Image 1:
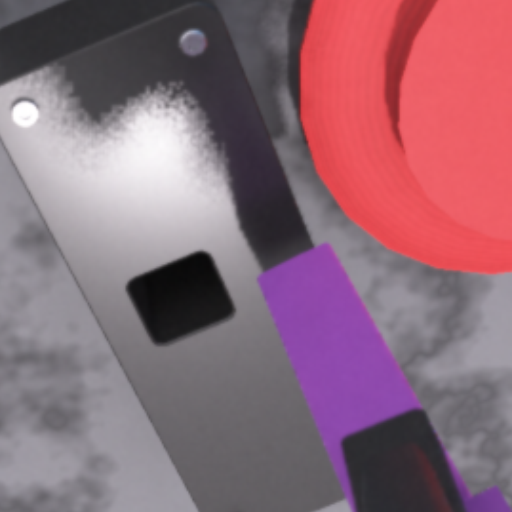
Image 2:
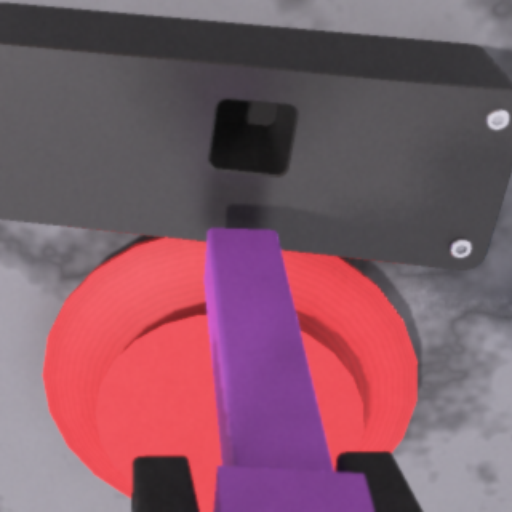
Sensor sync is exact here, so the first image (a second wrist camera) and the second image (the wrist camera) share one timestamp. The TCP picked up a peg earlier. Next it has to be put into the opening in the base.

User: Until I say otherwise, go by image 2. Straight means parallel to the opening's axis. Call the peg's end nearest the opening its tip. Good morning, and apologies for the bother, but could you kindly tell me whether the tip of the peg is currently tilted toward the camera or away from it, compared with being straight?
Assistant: Toward
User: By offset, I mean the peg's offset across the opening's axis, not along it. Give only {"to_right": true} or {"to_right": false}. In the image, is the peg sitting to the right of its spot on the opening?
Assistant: {"to_right": false}
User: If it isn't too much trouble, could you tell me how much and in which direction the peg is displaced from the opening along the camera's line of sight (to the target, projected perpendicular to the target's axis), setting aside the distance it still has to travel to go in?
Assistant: 19.2 mm away from the camera
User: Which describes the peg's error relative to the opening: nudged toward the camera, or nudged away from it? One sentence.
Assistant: It's nudged away from the camera.
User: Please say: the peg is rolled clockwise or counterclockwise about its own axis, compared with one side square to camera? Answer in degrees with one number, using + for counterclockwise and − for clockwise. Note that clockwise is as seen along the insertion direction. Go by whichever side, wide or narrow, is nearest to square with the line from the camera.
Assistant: -12
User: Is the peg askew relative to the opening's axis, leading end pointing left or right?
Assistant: left
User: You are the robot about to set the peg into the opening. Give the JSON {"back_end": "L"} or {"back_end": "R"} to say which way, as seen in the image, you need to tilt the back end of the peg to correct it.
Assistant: {"back_end": "L"}
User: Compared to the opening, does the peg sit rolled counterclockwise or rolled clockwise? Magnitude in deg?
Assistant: counterclockwise, 4°
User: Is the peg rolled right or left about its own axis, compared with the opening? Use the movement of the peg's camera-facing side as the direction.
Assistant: left
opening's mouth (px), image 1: (181, 299)
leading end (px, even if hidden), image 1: (306, 287)
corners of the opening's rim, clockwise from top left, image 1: (124, 283), (206, 249), (236, 315), (157, 347)
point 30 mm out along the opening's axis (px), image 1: (210, 419)
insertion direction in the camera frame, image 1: [-0.15, -0.42, 0.90]
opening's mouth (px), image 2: (252, 138)
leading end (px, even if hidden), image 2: (239, 256)
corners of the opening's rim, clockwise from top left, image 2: (218, 99), (297, 106), (285, 176), (208, 168)
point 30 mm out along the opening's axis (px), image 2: (265, 218)
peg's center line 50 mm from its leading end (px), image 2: (273, 460)
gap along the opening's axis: 9.9 mm
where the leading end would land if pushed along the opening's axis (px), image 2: (236, 229)
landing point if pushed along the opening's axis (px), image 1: (292, 254)
